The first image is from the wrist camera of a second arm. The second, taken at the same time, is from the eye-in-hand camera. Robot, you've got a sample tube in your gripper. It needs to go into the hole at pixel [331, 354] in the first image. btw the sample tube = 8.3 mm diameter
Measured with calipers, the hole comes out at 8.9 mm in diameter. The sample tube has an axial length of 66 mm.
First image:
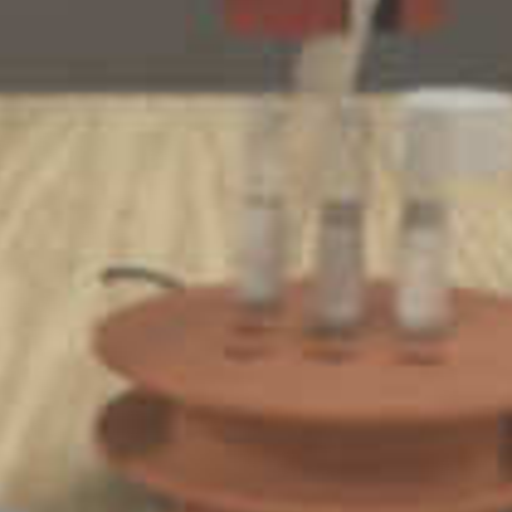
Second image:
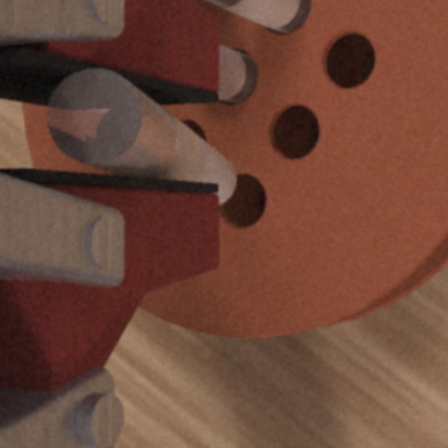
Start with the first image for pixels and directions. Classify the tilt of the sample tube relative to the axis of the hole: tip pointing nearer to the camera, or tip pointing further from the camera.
Further
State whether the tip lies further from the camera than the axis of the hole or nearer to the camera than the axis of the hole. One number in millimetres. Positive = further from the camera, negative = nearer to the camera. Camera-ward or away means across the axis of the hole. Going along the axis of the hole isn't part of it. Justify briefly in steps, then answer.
The first image: tip at [269, 263], hole at [331, 354]
The second image: tip at [209, 179], hole at [293, 131]
Let g be the gap along the axis, d the offset away from the first image's camera, and s the offset to the right in the first image
s ≈ -10.8 mm
In the first image it looks 14.6 mm out along the axis: 0.96 g + 0.27 d = 14.6
In the second image it looks 10.6 mm out along the axis: 0.42 g + 0.83 d - 0.38 s = 10.6
Solving: g = 15.2 mm, d = 0.2 mm
Answer: 0.2
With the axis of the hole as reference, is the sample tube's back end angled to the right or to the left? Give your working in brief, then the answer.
Tip at [269, 263]
30 mm back along its center line: [317, 97]
If it were straight, that would be at [273, 78]
The difference has a component of 45.1 px to the right
At about 6.39 px/mm, that's 45.1 / 6.39 = 7.1 mm
Its back end leans asin(7.1 / 30) = 14° that way, so its tip points to the left
Answer: Right
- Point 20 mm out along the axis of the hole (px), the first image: [336, 235]
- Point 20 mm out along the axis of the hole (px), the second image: [235, 119]
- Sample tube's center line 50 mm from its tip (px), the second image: [135, 138]
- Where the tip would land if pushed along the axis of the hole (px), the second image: [254, 184]
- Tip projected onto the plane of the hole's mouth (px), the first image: [266, 352]
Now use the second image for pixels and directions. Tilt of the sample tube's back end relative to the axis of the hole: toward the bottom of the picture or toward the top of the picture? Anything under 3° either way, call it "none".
Up
